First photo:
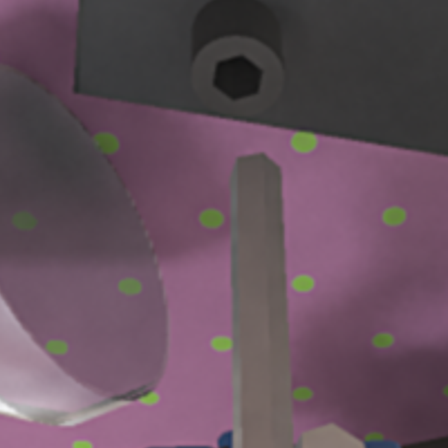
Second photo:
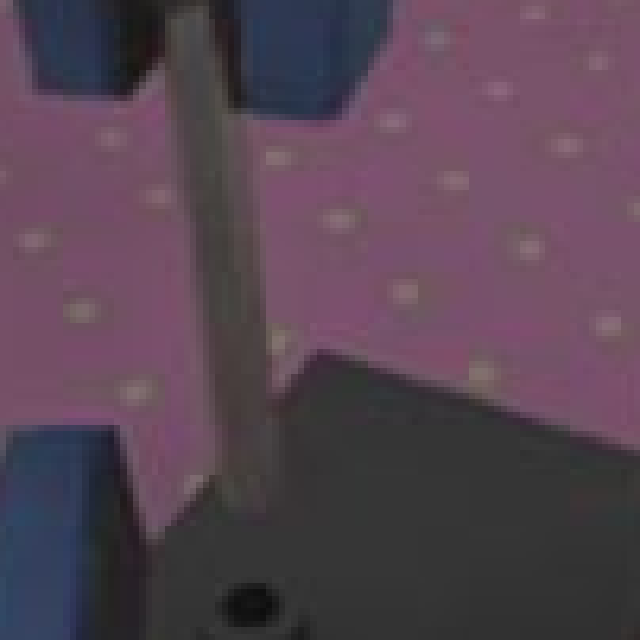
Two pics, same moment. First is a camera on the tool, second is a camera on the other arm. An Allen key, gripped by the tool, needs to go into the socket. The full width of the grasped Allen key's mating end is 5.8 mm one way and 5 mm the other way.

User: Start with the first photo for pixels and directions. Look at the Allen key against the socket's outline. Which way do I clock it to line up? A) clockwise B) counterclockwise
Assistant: B

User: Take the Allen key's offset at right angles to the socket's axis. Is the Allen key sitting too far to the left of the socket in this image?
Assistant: No

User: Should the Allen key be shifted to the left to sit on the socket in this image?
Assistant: Yes

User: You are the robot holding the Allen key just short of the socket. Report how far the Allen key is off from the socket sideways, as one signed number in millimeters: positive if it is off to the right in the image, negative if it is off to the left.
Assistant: +1.7 mm
